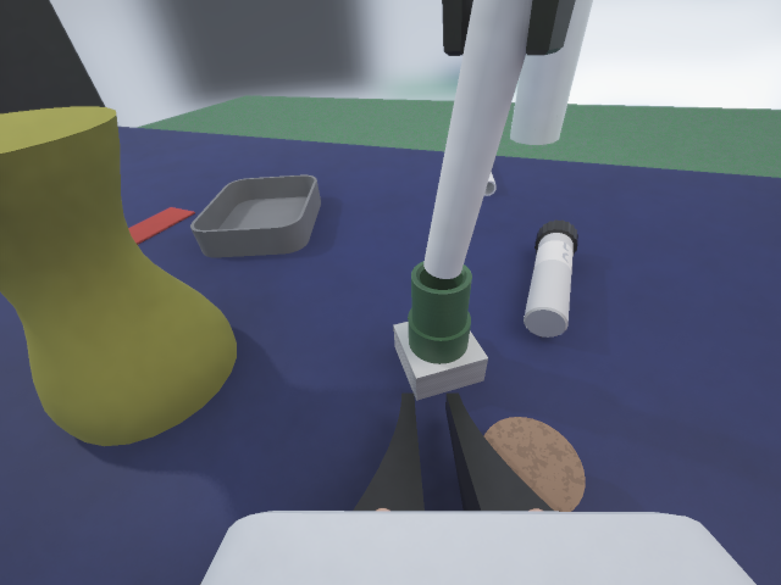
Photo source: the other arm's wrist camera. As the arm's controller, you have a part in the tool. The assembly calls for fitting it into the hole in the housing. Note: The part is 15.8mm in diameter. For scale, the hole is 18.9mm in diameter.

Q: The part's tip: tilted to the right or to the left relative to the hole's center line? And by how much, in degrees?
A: 8.1° left
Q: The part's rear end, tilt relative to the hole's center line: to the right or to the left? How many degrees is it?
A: 8.1° right
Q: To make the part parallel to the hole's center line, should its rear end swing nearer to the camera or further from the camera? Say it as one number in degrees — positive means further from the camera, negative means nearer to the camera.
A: 4.9
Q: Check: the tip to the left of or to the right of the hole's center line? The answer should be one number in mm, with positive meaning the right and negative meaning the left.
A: 0
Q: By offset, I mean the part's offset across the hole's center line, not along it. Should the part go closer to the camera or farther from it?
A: Farther
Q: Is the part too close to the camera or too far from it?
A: Too close
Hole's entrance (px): (441, 274)
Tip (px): (442, 265)
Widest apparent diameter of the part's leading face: 38 px
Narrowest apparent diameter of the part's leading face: 24 px
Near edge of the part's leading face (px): (441, 278)
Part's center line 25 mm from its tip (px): (455, 214)
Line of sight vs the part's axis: 50.4°
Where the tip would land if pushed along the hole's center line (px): (442, 278)
